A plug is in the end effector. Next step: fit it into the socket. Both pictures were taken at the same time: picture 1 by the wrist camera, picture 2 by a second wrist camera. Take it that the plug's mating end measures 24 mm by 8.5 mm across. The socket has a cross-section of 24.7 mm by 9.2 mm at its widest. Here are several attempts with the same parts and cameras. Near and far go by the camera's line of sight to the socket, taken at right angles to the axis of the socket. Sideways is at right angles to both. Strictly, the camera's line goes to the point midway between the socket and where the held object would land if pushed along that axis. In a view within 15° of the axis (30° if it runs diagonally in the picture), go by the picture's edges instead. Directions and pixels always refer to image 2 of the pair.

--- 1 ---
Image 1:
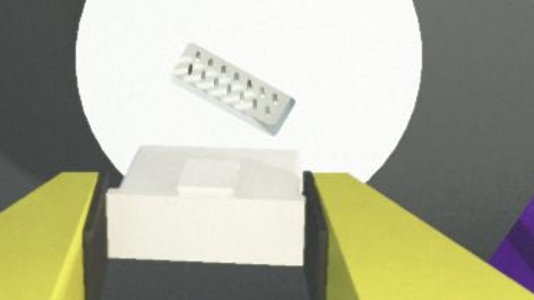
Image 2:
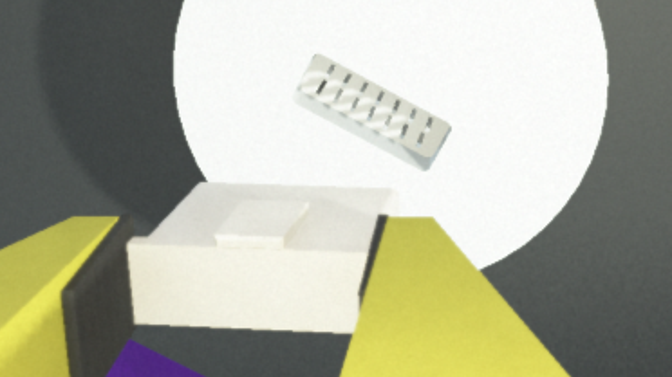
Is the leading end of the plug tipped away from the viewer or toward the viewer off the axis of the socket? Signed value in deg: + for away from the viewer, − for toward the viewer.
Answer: -4.0
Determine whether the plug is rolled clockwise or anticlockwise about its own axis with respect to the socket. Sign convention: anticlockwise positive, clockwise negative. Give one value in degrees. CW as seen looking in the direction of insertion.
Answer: +29.0
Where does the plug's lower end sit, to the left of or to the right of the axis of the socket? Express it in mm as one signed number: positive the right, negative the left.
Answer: -2
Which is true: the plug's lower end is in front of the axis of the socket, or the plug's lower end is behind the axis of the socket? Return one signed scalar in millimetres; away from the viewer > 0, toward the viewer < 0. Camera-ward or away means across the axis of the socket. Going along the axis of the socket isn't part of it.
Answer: -1

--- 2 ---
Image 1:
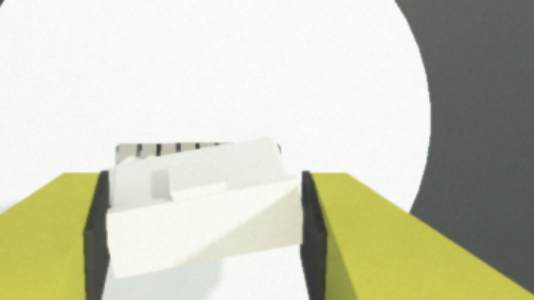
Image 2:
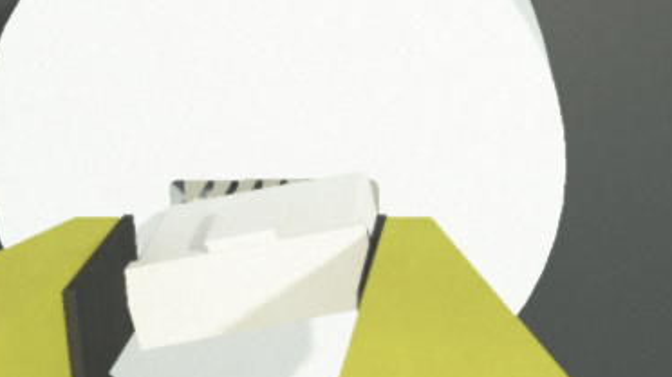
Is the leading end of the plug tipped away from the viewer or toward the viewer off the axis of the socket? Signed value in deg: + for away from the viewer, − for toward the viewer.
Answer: +0.7
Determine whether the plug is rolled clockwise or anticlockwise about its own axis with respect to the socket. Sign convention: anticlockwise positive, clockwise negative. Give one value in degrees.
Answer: +10.2
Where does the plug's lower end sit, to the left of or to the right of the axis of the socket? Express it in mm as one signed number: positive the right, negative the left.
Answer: 0
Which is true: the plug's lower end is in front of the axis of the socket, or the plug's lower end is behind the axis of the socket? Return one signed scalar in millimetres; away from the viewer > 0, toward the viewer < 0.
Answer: 0

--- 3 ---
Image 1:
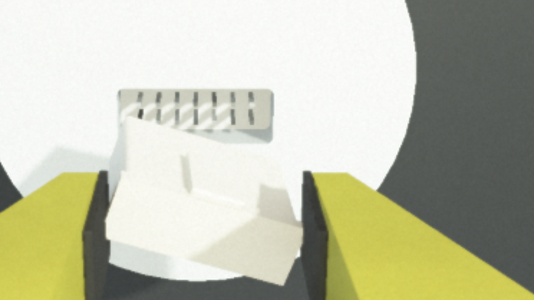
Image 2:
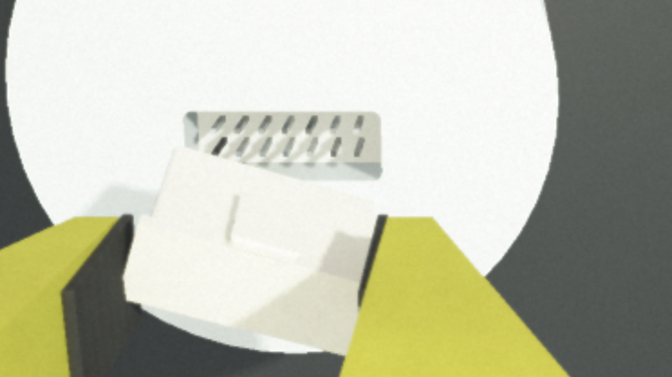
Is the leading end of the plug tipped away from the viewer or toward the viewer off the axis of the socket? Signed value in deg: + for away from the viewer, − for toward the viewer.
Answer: -4.9
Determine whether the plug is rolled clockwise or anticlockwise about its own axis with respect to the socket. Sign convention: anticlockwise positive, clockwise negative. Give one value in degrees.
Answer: -19.4
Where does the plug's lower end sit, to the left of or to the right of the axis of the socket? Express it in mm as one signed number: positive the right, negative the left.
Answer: +1
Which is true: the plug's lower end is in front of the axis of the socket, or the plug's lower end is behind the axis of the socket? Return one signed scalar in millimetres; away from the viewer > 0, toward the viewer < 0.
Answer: +3
